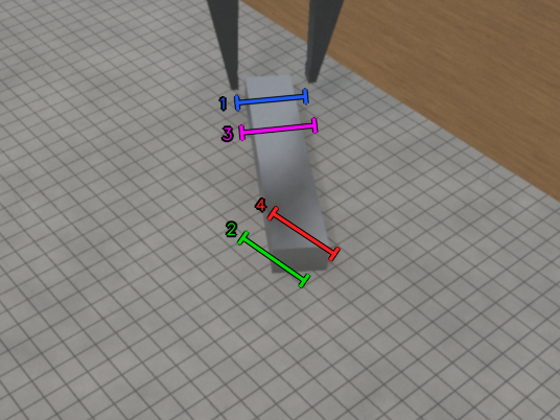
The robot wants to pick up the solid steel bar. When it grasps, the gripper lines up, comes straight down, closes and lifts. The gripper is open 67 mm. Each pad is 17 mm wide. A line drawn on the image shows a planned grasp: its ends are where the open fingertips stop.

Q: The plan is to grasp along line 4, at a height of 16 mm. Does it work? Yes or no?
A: No
